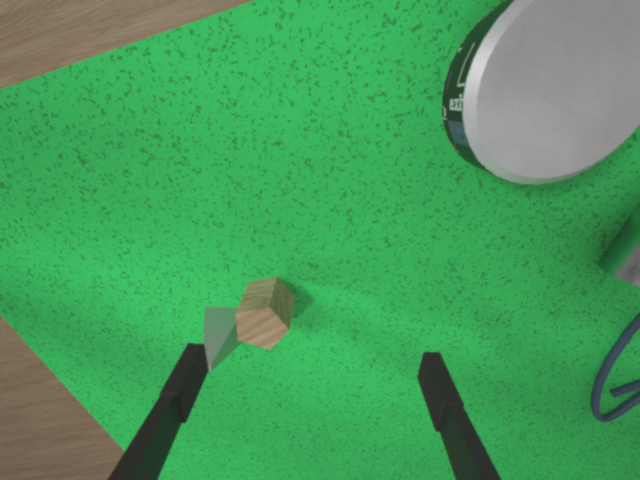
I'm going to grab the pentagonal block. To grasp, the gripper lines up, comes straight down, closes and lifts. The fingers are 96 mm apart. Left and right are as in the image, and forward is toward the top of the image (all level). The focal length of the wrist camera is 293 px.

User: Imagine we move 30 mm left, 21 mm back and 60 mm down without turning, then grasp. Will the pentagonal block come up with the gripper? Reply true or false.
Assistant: true
